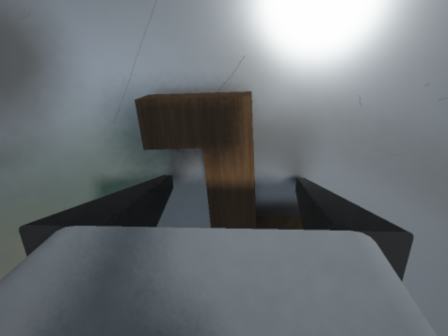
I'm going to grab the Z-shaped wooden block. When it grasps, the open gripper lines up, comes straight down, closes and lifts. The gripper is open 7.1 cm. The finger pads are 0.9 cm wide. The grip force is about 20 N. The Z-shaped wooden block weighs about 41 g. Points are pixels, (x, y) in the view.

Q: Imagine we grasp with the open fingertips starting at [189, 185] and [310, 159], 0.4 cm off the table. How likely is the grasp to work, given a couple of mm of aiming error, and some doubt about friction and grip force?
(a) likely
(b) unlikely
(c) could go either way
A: c
